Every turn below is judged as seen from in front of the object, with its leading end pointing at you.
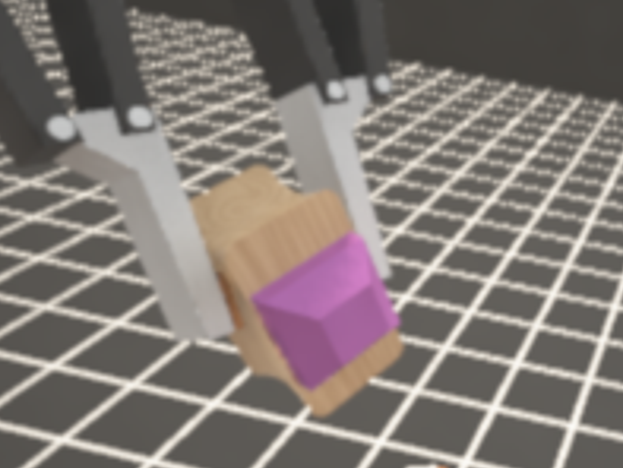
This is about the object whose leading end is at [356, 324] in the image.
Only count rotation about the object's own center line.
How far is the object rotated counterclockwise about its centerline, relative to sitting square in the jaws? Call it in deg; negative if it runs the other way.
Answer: 17
